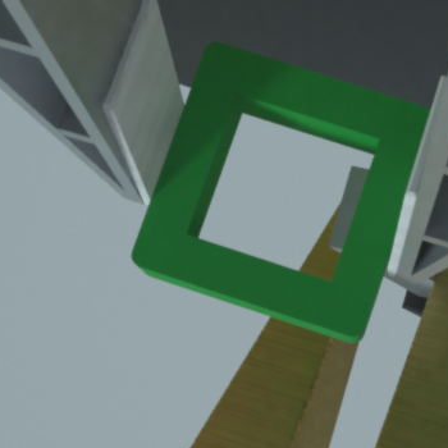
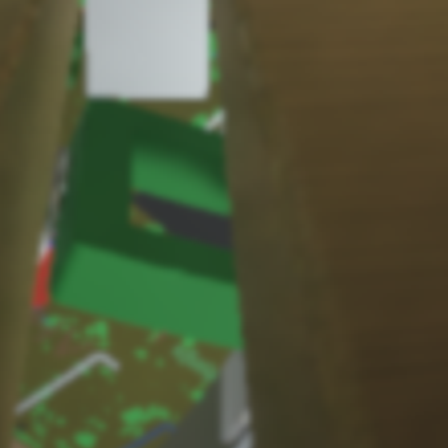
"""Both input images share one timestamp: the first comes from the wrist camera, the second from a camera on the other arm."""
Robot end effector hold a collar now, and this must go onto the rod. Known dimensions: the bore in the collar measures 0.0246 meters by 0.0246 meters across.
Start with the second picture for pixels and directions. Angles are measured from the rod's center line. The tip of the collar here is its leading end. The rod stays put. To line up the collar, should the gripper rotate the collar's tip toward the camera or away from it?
Rotate the tip 4° away from the camera.
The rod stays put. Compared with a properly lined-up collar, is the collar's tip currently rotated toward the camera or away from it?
The tip is rotated 4° toward the camera.
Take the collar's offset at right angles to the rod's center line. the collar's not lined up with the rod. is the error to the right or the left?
to the right
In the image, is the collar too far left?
No
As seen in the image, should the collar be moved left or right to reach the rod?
Left
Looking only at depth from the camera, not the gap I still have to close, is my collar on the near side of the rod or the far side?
It's on the near side.
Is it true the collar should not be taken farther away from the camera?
No
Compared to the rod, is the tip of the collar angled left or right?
Right.
